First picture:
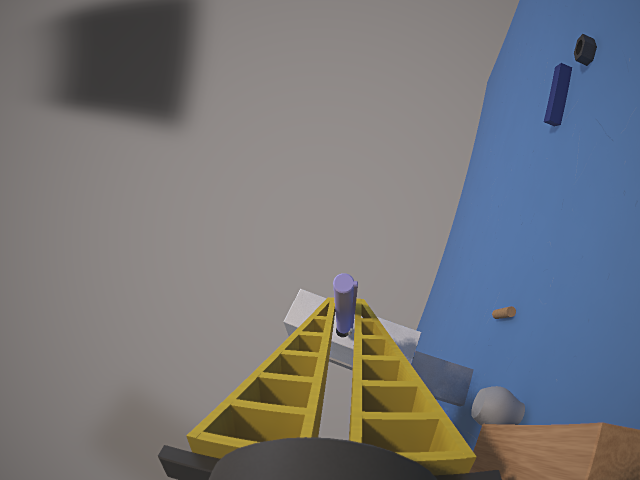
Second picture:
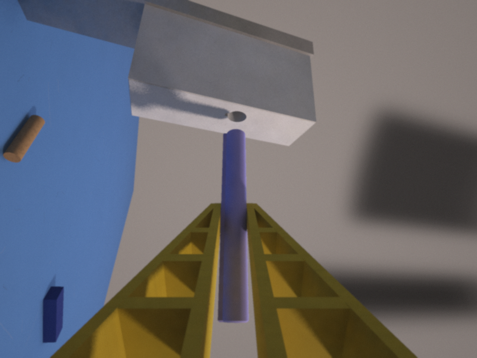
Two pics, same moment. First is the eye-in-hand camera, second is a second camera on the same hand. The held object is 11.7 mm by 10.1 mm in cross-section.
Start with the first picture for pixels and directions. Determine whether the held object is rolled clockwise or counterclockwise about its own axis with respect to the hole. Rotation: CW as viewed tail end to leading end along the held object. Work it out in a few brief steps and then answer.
Across its leading end, its midline runs from (336, 326) to (351, 327)
Matched to the hole, that would run from (336, 324) to (350, 329)
So it's rolled about 18° counterclockwise
Answer: Counterclockwise
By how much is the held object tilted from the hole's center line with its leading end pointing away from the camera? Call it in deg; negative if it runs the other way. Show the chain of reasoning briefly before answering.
Leading end at (343, 326)
50 mm back along its center line: (343, 305)
If it were straight, that would be at (346, 297)
The difference has a component of 8.4 px towards the camera
At about 1.6 px/mm, that's 8.4 / 1.6 = 5.2 mm
Its tail end leans asin(5.2 / 50) = 6° that way, so its leading end points away from the camera
Answer: 6
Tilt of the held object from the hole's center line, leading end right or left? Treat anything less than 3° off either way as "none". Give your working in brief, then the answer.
Leading end at (343, 326)
50 mm back along its center line: (343, 305)
If it were straight, that would be at (346, 297)
The difference has a component of 2.1 px left
At about 1.75 px/mm, that's 2.1 / 1.75 = 1.2 mm
Its tail end leans asin(1.2 / 50) = 1° that way, so its leading end points right
Answer: none
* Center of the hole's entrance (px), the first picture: (342, 330)
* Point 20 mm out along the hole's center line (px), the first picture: (343, 321)
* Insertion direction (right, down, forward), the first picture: [0.03, 0.56, 0.83]
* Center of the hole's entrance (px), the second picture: (237, 116)
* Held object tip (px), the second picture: (235, 134)
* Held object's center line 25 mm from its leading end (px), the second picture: (235, 175)
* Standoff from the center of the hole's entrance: 11.3 mm
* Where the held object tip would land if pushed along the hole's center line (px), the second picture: (236, 116)
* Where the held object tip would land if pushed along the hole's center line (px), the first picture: (343, 331)
